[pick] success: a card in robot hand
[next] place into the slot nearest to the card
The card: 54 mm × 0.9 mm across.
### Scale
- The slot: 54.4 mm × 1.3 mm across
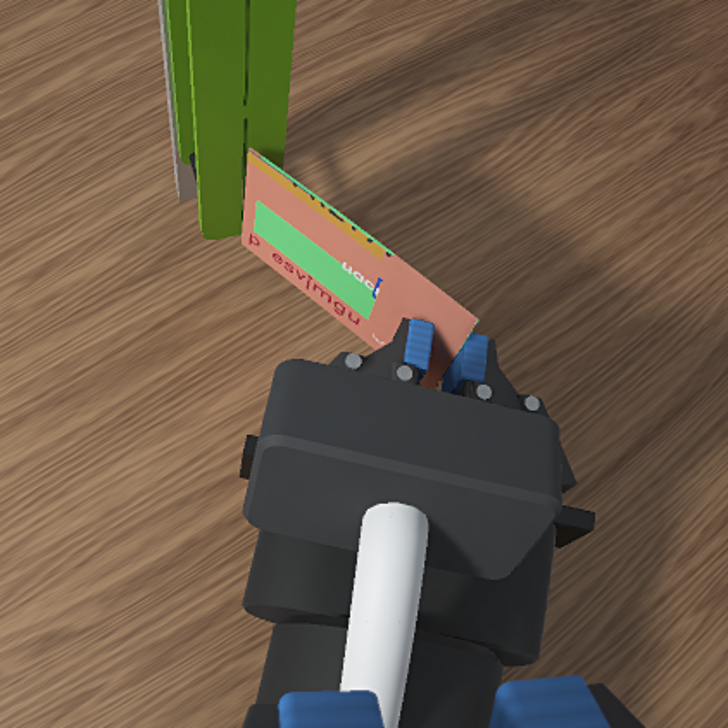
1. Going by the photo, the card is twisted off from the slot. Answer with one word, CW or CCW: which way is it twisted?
CW
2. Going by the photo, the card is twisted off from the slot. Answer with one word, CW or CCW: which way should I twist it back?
CCW
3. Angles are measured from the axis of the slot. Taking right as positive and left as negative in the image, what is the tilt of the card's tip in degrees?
-33°
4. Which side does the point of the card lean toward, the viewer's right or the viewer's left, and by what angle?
The viewer's left, 33°
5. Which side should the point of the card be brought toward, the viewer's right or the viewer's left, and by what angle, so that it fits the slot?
The viewer's right, 33°
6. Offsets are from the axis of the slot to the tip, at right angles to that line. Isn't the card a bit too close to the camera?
No
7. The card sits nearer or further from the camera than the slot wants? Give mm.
Further, 12 mm.
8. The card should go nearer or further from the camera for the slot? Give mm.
Nearer, 12 mm.
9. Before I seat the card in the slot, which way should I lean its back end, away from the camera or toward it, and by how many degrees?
Toward the camera, by 8 degrees.
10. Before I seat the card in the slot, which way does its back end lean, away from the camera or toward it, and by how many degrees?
Away from the camera, by 8 degrees.
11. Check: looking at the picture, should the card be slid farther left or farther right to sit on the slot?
Farther right
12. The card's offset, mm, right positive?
-2 mm
